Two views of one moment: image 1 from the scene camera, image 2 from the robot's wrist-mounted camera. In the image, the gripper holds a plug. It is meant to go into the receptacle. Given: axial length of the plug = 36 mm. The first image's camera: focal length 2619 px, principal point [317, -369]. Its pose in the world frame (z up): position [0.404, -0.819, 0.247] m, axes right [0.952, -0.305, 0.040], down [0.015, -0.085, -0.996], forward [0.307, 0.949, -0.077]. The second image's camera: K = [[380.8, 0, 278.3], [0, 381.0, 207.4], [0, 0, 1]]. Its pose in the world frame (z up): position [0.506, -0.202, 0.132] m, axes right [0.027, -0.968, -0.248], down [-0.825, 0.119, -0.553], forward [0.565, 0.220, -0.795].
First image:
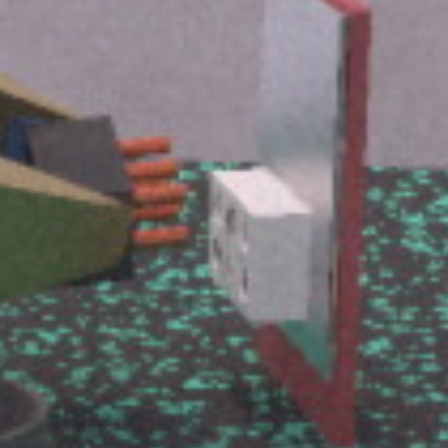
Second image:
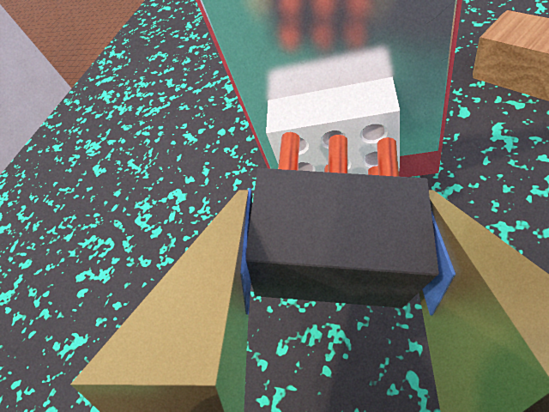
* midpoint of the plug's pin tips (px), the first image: [177, 189]
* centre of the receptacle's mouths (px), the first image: [230, 245]
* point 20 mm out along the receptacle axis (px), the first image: [153, 249]
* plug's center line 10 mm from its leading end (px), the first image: [138, 194]
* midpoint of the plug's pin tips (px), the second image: [335, 155]
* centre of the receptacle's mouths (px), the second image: [336, 153]
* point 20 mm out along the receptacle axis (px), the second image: [340, 204]
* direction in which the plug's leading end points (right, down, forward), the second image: [0.08, -0.87, 0.48]
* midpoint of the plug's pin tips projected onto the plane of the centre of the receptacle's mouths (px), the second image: [332, 116]
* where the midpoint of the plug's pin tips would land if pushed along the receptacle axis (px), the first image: [233, 186]

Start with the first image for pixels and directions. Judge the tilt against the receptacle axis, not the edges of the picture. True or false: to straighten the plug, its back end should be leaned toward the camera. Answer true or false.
true

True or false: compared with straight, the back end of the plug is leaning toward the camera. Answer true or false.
false

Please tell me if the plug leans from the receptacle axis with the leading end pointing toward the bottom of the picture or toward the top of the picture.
up

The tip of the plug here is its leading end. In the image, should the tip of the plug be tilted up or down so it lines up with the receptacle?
down

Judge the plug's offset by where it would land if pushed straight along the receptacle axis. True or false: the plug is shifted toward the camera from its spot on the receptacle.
True

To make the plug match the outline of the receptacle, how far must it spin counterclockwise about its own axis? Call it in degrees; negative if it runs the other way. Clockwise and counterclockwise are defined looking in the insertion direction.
14

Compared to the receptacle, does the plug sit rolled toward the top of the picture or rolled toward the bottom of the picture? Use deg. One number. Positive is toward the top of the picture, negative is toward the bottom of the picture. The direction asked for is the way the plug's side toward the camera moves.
-14

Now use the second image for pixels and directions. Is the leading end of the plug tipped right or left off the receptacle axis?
right

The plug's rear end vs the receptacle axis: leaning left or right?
left
